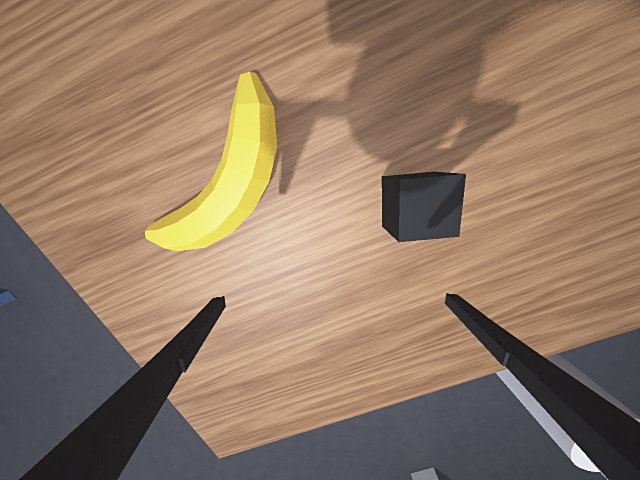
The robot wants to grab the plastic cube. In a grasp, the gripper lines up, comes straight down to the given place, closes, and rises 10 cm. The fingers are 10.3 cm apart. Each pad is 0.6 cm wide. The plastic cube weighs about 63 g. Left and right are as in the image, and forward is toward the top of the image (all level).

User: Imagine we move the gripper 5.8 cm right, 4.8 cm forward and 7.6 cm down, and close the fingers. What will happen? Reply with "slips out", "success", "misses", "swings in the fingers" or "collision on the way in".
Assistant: success
